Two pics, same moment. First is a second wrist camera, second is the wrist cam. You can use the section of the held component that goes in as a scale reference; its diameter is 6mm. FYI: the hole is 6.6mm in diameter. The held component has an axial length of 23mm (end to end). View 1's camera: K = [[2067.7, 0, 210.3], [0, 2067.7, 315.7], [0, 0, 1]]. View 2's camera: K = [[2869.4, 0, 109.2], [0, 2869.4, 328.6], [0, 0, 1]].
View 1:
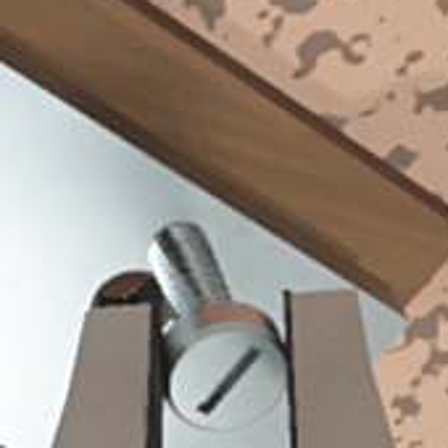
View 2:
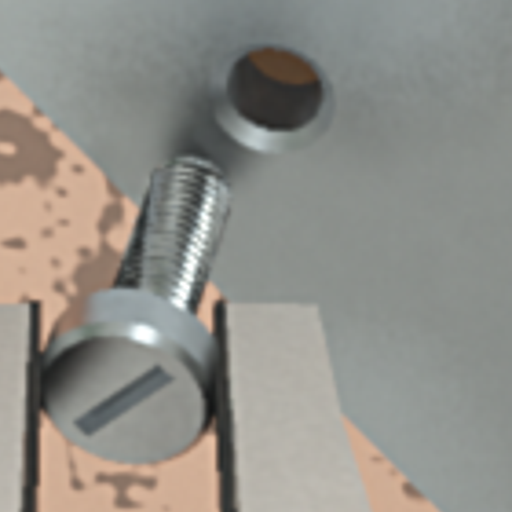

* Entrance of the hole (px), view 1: (132, 307)
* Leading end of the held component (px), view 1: (179, 246)
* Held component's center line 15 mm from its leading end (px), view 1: (210, 331)
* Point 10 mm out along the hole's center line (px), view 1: (153, 363)
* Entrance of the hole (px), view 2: (271, 98)
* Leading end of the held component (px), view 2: (190, 191)
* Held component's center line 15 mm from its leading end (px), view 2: (147, 324)
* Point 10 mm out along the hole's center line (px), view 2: (242, 181)
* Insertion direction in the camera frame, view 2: [0.23, -0.60, 0.77]
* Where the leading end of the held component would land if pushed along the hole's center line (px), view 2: (196, 175)
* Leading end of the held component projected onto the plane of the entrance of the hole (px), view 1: (174, 236)
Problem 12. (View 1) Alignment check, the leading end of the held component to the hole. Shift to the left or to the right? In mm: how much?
6 mm left
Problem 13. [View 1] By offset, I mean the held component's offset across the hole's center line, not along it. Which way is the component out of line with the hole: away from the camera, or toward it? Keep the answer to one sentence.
It is out of line toward the camera.
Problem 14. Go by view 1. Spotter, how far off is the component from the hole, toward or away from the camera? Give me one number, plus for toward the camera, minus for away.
+6 mm
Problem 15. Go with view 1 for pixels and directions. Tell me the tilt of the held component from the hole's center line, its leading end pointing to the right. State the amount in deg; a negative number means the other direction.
2
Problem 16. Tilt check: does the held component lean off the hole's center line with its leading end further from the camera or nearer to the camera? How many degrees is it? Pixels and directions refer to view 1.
1° further
